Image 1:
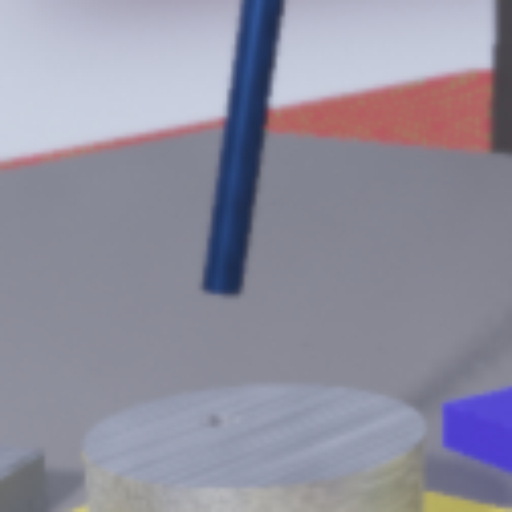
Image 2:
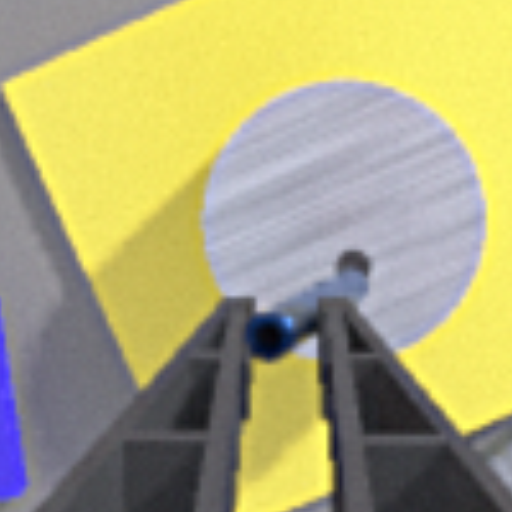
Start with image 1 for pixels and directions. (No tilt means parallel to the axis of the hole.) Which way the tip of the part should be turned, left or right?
It should be turned to the right.

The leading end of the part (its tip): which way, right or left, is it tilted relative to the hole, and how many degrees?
Left, 10°

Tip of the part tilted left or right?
Left

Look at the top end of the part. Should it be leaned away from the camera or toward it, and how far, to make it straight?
Toward the camera, 2 degrees

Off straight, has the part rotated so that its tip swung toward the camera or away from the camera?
Toward the camera

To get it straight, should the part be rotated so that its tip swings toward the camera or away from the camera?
Away from the camera

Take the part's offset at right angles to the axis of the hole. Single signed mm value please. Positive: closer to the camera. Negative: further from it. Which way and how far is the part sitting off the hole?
-1.9

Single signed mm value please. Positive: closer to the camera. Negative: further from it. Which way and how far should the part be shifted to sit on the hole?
1.9

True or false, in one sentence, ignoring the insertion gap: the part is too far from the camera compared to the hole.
True, it is too far from the camera.
